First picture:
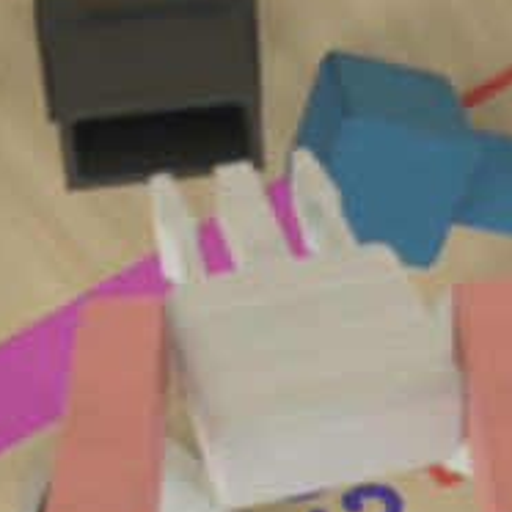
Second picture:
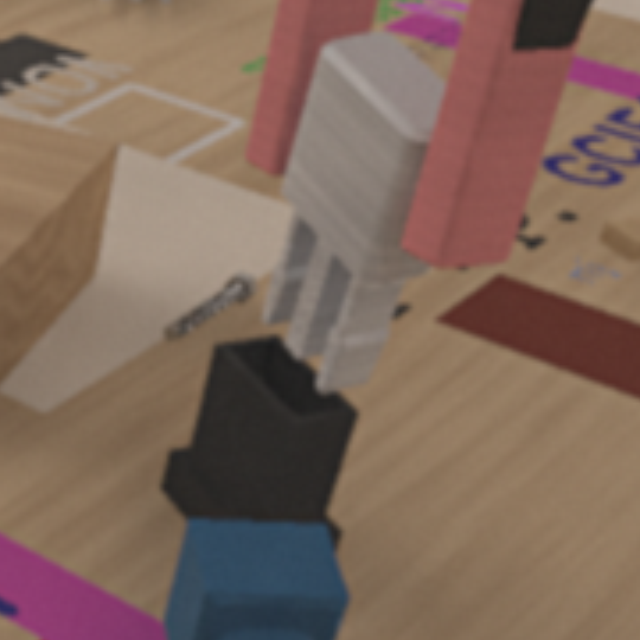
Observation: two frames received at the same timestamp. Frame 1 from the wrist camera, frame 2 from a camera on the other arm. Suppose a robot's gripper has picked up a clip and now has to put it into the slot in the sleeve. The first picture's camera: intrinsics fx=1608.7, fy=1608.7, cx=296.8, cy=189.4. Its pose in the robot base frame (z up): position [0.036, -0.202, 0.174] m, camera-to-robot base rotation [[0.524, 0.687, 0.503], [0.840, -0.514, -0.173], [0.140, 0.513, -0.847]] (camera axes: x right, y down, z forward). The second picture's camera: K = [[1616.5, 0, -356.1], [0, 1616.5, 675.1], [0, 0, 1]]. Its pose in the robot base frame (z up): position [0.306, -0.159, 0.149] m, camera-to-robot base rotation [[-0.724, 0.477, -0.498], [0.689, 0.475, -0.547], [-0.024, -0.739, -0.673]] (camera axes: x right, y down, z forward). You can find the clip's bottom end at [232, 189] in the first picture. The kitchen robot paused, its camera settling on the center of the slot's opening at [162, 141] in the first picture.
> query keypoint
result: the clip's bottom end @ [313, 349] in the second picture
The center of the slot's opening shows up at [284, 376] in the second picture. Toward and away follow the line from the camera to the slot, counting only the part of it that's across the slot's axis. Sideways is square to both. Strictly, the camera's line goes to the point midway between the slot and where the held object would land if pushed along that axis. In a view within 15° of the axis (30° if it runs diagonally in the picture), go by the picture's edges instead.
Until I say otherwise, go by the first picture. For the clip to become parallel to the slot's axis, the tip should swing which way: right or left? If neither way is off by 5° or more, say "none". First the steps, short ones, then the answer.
Tip at [232, 189]
30 mm back along its center line: [315, 379]
If it were straight, that would be at [269, 368]
The difference has a component of 44.6 px right
At about 11.61 px/mm, that's 44.6 / 11.61 = 3.8 mm
Its tail end leans asin(3.8 / 30) = 7° that way, so its tip points left
Final answer: right
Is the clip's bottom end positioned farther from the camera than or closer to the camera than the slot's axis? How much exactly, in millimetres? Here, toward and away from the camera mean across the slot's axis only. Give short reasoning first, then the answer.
The first picture: tip at [232, 189], slot at [162, 141]
The second picture: tip at [313, 349], slot at [284, 376]
Let g be the gap along the axis, d the offset away from the first picture's camera, and s the offset to the right in the first picture
s ≈ 6.2 mm
In the first picture it looks 5.8 mm out along the axis: 0.49 g + 0.87 d - 0.03 s = 5.8
In the second picture it looks 4.1 mm out along the axis: 0.87 g - 0.34 d - 0.37 s = 4.1
Solving: g = 8.2 mm, d = 2.2 mm
Final answer: farther, 2.2 mm
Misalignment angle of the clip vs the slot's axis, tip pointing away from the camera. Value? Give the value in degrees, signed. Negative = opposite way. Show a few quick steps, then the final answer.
If it were straight, the clip would be seen about 32° from end-on
It's seen about 37° from end-on
Its tail end leans 37 - 32 = 5° farther from the camera, so its tip points closer to the camera
Final answer: -5
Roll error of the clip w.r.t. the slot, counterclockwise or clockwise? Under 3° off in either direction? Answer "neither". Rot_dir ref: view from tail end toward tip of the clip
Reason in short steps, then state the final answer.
Across its tip, its midline runs from [153, 203] to [308, 175]
Matched to the slot, that would run from [153, 203] to [308, 175]
So it's rolled about 0°
Final answer: neither
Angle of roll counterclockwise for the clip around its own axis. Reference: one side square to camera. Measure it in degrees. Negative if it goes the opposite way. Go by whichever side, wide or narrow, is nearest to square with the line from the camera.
-16
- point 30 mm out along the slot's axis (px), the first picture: [185, 305]
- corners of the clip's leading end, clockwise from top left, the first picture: [151, 176], [308, 148], [309, 201], [156, 230]
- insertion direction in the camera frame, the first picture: [-0.14, -0.51, 0.85]
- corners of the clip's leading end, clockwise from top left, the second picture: [260, 317], [305, 307], [368, 382], [321, 393]
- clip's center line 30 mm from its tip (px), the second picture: [380, 149]
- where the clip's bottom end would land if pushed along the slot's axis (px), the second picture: [298, 402]
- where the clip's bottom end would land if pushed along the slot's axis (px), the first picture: [223, 149]
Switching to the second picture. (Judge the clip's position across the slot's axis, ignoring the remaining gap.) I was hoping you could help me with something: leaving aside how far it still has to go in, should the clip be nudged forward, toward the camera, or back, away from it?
back
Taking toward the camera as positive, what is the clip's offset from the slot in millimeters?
6.1 mm
